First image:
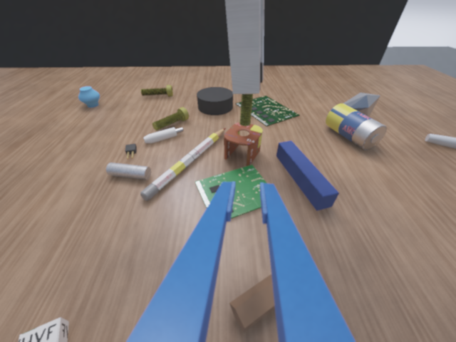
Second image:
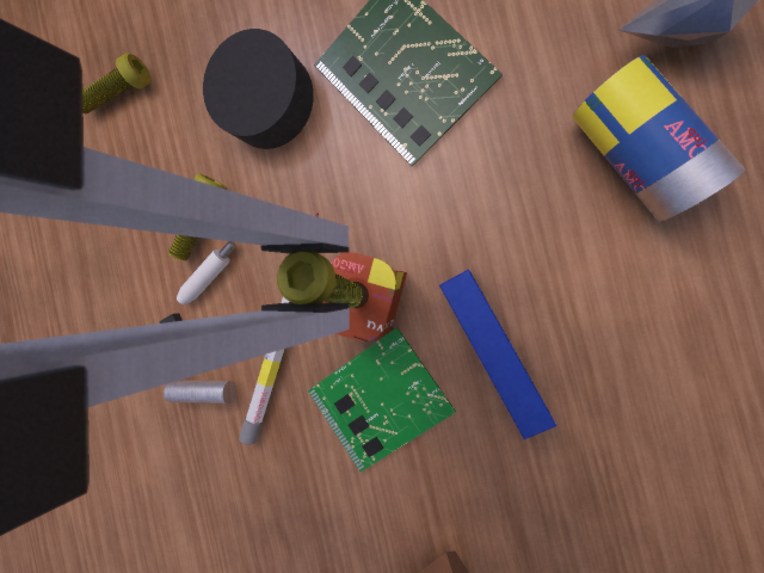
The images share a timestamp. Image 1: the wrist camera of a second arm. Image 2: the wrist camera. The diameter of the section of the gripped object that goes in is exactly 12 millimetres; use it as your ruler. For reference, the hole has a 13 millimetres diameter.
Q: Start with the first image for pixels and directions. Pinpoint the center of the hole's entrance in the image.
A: (243, 132)
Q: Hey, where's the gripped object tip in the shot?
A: (244, 124)
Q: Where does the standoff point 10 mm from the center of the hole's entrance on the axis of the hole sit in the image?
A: (243, 123)
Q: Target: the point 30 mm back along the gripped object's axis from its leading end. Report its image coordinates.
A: (247, 94)
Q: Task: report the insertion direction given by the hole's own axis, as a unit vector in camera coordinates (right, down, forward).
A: [0.00, 0.74, 0.67]
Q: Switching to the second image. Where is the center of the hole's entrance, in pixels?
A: (355, 295)
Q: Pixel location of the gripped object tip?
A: (351, 295)
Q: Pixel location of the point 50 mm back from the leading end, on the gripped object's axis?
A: (302, 276)
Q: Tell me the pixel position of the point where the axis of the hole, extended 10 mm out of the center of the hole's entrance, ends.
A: (348, 296)
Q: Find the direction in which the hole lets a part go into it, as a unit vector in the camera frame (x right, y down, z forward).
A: [0.25, -0.02, 0.97]
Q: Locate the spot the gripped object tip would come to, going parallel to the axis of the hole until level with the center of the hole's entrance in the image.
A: (357, 294)
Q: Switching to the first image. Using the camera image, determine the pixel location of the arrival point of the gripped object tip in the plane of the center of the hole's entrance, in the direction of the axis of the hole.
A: (244, 132)
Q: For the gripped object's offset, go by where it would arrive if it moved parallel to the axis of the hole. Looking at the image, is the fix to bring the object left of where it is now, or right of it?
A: The fix is to bring it left.
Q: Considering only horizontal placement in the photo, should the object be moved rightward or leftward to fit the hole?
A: It should be moved leftward.
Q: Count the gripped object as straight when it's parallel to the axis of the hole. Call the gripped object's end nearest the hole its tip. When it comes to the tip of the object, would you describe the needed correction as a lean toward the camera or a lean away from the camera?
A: Away
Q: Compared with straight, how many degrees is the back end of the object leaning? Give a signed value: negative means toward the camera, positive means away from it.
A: +10°
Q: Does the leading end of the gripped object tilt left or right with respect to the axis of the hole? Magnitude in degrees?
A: Left, 1 degree
